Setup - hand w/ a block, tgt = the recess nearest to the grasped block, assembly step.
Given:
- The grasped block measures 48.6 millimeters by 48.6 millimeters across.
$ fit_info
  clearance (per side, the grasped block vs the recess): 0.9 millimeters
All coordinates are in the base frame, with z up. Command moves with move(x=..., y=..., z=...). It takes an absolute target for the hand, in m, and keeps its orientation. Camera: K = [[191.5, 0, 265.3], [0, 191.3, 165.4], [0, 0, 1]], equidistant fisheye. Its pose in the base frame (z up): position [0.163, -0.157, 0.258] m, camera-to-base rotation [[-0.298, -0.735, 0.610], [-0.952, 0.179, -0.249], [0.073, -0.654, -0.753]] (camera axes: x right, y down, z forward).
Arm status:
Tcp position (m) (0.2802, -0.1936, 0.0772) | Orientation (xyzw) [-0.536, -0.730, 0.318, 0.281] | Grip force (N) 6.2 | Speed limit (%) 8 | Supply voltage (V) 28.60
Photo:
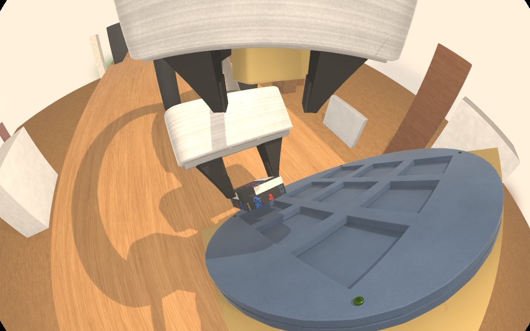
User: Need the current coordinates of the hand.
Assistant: (0.2802, -0.1936, 0.0772)
